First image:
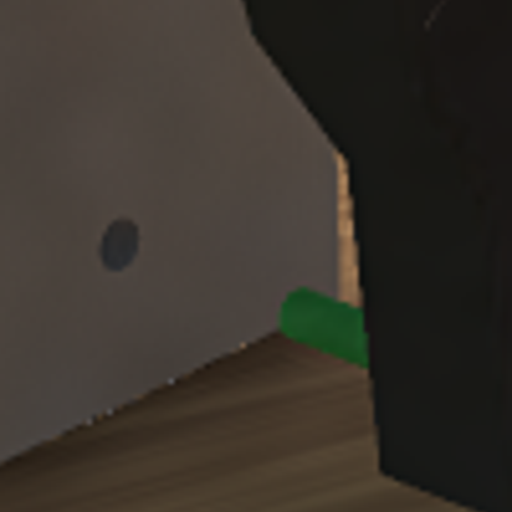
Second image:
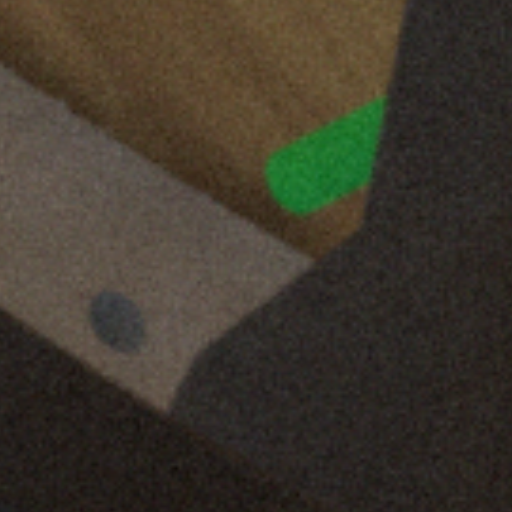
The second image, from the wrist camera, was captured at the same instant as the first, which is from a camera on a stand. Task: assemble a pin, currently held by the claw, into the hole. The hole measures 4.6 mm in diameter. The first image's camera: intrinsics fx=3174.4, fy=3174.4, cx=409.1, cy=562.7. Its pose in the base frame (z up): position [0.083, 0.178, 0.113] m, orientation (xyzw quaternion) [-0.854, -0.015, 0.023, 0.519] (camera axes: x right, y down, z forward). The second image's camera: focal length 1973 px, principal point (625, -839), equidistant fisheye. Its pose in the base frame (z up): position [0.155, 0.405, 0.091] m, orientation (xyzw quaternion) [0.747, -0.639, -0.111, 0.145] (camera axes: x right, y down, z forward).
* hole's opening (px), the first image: (120, 244)
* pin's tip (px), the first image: (293, 311)
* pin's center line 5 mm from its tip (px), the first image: (337, 328)
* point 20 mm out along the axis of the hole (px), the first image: (304, 300)
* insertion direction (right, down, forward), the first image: [-0.77, -0.28, 0.57]
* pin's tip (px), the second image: (284, 185)
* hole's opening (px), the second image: (118, 322)
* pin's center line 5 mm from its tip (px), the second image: (346, 155)
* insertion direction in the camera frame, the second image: [-0.72, 0.65, 0.24]
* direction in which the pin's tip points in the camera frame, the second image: [-0.78, 0.59, 0.21]
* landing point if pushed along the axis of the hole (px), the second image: (108, 292)
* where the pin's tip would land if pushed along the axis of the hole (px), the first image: (131, 261)
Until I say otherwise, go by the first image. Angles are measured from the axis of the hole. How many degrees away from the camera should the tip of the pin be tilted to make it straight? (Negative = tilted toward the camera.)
-5°
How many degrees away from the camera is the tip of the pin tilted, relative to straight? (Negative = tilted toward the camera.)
5°
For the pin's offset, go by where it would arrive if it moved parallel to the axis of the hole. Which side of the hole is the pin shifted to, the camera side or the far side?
The far side, 2 mm.
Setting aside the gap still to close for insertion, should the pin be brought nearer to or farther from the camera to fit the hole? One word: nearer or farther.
nearer
